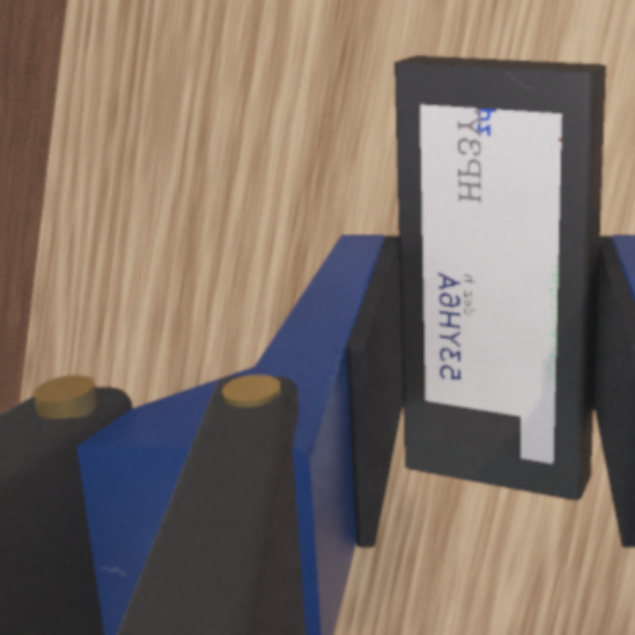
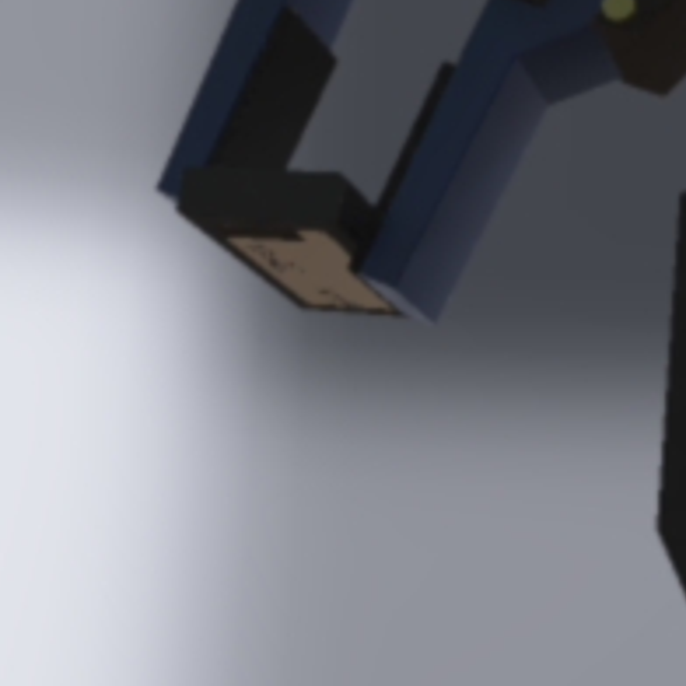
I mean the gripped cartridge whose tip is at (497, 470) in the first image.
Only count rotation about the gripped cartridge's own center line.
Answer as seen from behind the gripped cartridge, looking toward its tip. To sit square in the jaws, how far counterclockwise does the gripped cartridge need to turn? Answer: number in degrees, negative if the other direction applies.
+18
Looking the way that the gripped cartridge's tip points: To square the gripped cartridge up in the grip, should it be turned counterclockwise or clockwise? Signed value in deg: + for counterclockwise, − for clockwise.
+18
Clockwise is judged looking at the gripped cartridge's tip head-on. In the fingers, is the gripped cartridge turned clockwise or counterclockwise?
Counterclockwise
